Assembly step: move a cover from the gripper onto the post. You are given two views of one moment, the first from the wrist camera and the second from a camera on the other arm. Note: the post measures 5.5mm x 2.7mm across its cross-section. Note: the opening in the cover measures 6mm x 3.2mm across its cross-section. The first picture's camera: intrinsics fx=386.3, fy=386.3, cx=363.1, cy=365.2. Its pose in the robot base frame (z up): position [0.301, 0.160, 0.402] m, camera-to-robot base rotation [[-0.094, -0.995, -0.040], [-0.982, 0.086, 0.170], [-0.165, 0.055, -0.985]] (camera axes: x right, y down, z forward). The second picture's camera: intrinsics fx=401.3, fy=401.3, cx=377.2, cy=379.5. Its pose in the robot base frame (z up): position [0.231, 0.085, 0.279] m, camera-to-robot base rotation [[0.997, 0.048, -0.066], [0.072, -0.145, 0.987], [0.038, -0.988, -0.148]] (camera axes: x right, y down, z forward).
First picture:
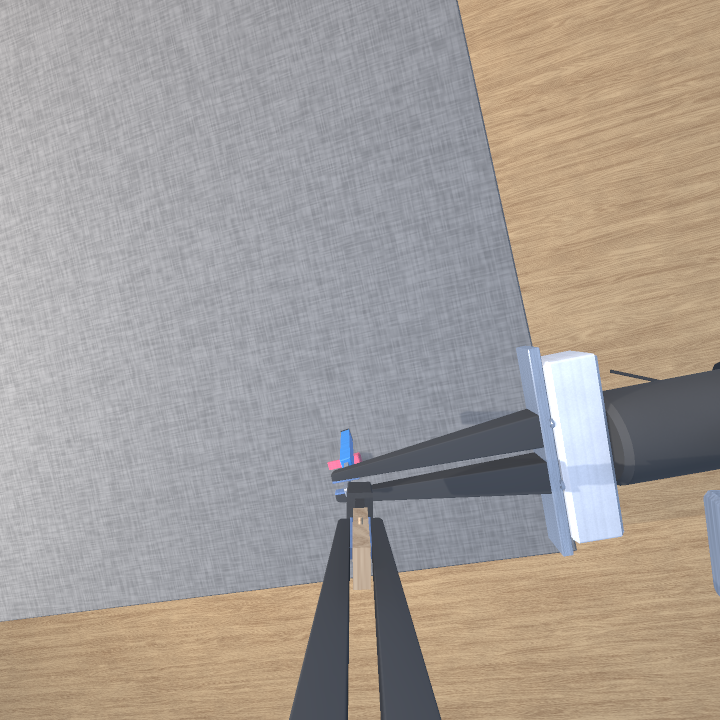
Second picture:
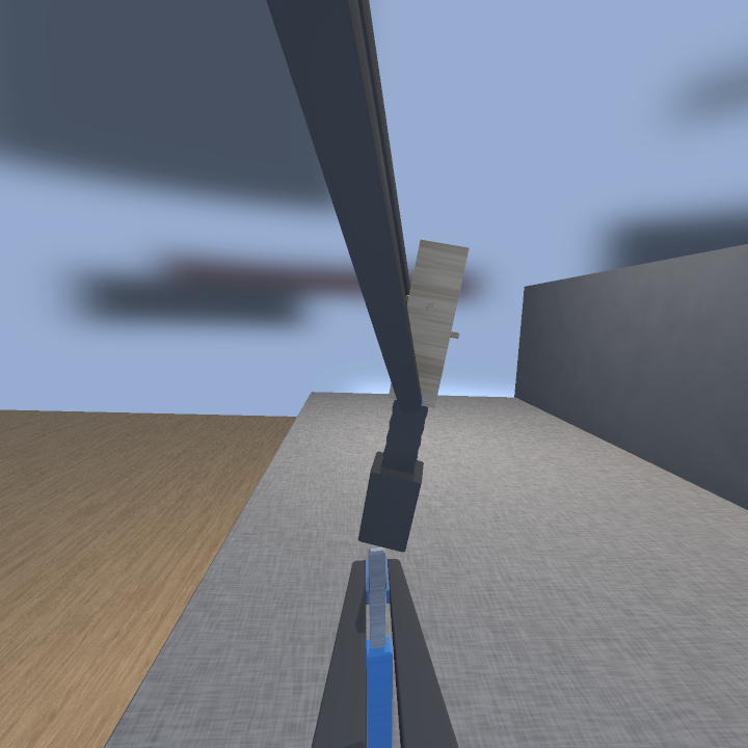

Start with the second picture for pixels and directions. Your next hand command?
Tilt the cover's rear end 10° to the left, pivoting on its leading end. Turn it 18° anticlockwise, as seen from its rear end. Shift the cover 2 mm to the left and 6 mm further from the camera. Then push it straight on.
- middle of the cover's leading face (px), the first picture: (359, 496)
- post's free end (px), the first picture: (347, 493)
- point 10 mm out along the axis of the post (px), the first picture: (347, 501)
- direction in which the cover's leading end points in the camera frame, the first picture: [-0.02, 0.10, 0.99]
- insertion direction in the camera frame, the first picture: [-0.05, -0.07, 1.00]
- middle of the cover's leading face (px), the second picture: (383, 534)
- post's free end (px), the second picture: (376, 549)
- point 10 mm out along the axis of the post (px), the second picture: (376, 525)
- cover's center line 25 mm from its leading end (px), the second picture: (398, 465)
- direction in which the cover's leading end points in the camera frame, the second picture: [-0.16, 0.92, 0.35]
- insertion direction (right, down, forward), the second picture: [0.01, 0.94, 0.35]
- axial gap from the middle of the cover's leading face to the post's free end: 12 mm
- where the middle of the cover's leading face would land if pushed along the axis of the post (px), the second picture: (384, 563)
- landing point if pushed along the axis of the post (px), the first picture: (358, 487)
